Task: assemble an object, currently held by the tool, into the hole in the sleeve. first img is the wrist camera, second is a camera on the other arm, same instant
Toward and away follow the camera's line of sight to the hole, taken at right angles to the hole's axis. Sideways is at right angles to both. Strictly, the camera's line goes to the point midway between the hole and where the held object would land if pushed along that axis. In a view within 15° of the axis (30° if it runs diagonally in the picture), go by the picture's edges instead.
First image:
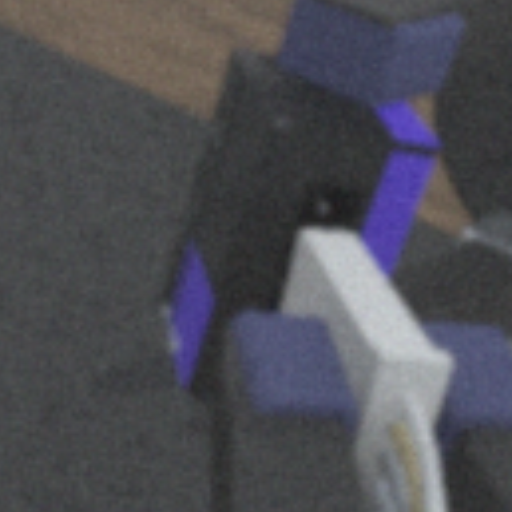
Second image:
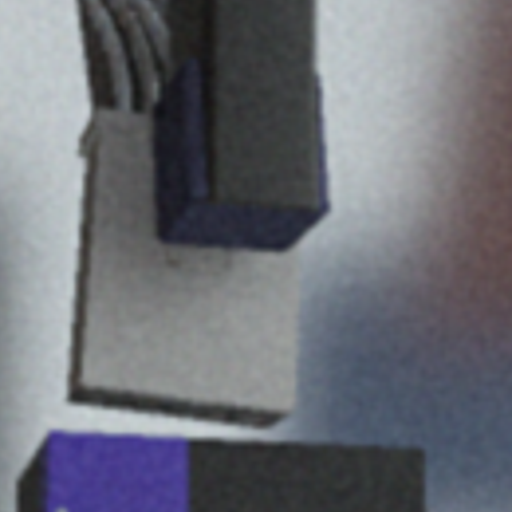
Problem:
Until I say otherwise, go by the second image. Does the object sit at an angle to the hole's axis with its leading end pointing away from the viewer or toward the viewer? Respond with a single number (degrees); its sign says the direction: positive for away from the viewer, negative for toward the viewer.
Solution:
-1
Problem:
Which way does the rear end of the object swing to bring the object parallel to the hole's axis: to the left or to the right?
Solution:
Left
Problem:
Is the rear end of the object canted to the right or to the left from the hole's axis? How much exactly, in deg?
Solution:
3° right
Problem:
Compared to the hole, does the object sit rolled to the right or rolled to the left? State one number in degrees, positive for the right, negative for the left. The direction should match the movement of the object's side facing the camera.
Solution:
4
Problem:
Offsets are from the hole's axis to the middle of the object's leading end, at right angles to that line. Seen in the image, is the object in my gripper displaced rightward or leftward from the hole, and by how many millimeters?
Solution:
Leftward, 2.6 mm
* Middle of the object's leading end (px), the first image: (303, 321)
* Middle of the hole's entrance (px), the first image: (304, 276)
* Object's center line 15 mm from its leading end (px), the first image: (340, 392)
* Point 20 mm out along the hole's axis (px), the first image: (350, 375)
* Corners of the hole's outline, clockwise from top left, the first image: (308, 181), (364, 190), (301, 363), (249, 355)
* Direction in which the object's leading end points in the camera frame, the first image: [-0.02, -0.50, 0.86]
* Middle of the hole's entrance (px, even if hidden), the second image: (205, 466)
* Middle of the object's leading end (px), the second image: (177, 409)
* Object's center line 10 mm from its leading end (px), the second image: (183, 314)
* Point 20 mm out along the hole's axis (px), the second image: (204, 272)
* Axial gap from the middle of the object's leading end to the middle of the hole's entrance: 0.0058 m
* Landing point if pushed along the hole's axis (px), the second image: (177, 466)
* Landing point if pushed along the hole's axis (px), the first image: (292, 295)
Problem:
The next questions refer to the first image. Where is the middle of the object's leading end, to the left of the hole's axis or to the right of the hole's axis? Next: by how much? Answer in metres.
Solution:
0.0021 m left
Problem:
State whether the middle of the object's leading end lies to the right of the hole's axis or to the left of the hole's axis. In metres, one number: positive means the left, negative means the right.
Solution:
0.0021
